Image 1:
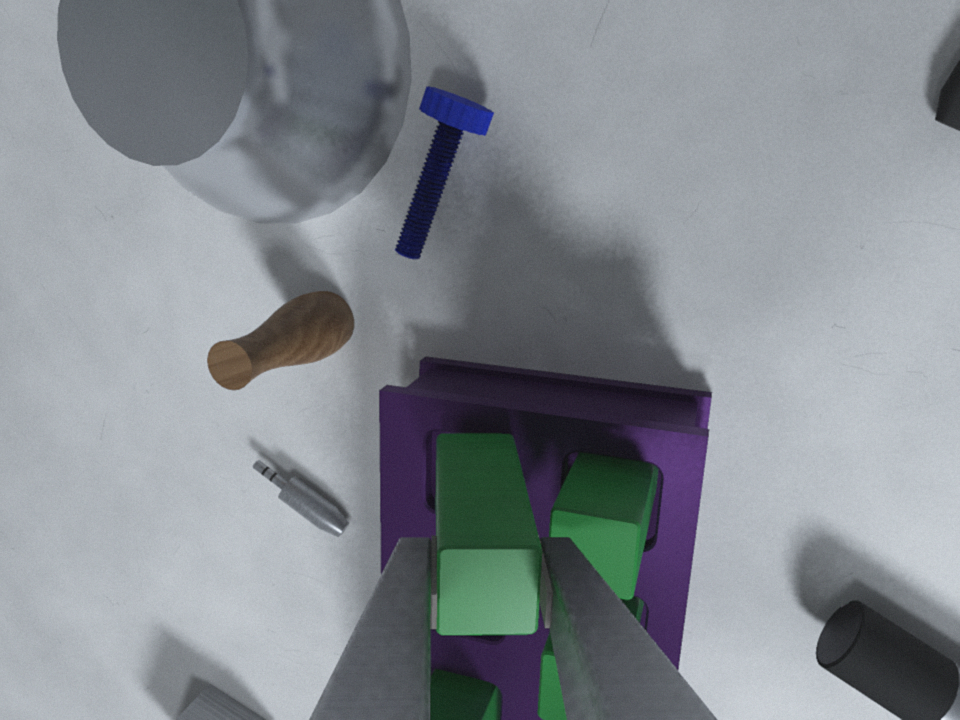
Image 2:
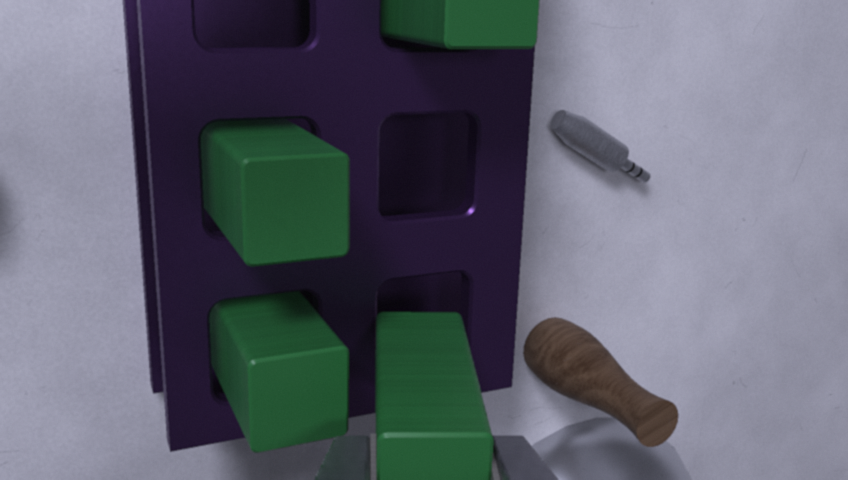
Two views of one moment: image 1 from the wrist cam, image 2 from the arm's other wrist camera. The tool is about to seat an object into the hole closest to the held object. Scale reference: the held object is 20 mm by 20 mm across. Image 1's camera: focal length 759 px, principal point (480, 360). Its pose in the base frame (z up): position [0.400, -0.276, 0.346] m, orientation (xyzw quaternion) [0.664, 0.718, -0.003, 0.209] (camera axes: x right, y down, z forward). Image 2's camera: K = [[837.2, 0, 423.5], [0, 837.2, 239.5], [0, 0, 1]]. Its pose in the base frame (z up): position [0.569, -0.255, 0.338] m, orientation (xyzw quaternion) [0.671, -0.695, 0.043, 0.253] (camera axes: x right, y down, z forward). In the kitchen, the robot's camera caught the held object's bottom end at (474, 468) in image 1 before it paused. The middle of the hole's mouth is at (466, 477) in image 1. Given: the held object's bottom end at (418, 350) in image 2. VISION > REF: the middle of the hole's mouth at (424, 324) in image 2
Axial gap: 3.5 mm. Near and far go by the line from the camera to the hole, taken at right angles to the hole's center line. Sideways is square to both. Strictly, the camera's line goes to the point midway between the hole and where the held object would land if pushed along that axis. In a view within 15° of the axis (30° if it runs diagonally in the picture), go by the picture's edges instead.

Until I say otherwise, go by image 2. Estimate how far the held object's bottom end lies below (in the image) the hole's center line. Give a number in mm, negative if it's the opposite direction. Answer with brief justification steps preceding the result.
Tip at (418, 350), hole at (424, 324)
Gap along the axis ≈ 3.5 mm
Pushed straight in, it lands at (412, 344)
Its miss has a component of 23.8 px down in the image
Scale that way ≈ 4.18 px/mm
Offset = 23.8 / 4.18 = 5.7 mm
=> 5.7
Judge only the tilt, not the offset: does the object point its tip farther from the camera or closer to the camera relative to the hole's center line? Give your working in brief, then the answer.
Tip at (418, 350)
50 mm back along its center line: (432, 468)
If it were straight, that would be at (527, 457)
The difference has a component of 51.3 px closer to the camera
At about 4.17 px/mm, that's 51.3 / 4.17 = 12.3 mm
Its rear end leans asin(12.3 / 50) = 14° that way, so its tip points farther from the camera
=> farther
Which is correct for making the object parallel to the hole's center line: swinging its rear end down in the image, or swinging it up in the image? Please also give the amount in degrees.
15 degrees up
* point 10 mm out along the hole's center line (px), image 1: (454, 493)
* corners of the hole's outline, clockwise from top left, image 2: (378, 282), (471, 270), (467, 362), (376, 377)
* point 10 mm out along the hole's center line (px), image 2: (442, 340)
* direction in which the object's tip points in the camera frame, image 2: [-0.06, -0.30, 0.95]
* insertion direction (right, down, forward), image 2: [-0.41, -0.28, 0.87]
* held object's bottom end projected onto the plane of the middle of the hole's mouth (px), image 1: (478, 462)
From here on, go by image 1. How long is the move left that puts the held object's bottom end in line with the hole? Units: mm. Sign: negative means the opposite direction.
0.0
